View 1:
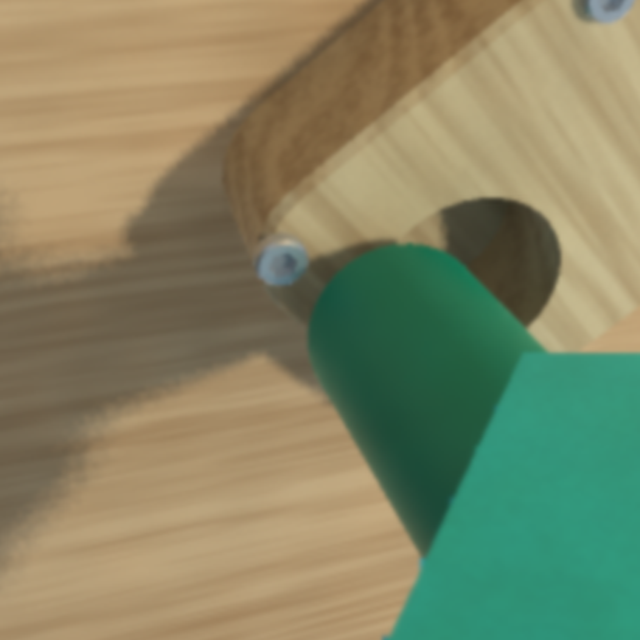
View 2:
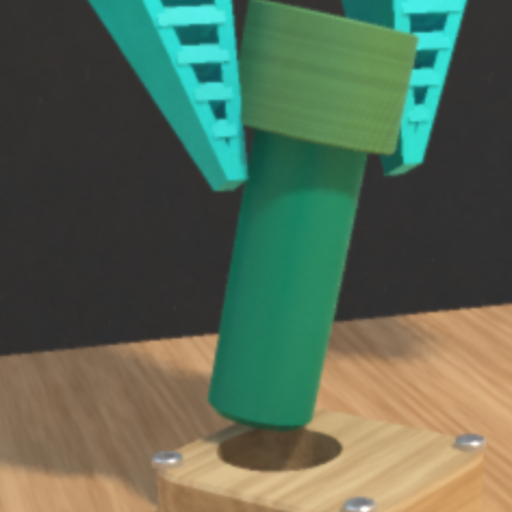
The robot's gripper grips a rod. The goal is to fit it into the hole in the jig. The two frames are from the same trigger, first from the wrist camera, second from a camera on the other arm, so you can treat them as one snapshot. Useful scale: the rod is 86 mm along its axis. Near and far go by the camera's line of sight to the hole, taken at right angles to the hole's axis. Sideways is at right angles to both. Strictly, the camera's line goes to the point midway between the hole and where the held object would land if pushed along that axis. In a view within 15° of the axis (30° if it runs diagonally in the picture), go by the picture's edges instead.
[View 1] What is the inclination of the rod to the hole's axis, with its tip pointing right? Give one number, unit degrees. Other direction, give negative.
-6
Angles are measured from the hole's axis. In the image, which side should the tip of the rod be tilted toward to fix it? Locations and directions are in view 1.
Right
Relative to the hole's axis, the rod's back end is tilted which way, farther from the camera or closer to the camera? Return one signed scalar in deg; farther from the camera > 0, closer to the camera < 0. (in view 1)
-12
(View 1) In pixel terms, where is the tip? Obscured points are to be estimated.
(392, 325)
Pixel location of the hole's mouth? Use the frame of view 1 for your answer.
(468, 286)
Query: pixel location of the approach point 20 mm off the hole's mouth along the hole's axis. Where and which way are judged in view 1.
(524, 377)
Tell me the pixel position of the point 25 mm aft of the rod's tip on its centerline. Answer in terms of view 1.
(459, 413)
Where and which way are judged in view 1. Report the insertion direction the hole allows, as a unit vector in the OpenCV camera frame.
[-0.36, -0.67, 0.65]
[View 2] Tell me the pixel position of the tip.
(258, 416)
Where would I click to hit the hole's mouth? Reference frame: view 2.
(279, 449)
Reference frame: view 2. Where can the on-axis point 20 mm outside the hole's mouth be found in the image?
(276, 362)
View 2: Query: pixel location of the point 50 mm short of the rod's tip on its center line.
(300, 196)
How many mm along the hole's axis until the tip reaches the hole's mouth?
4 mm
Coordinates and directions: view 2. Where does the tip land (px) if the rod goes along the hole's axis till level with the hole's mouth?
(259, 432)
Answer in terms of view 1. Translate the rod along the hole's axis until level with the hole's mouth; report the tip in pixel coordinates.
(383, 307)
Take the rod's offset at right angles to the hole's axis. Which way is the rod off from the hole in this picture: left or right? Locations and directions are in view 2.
left
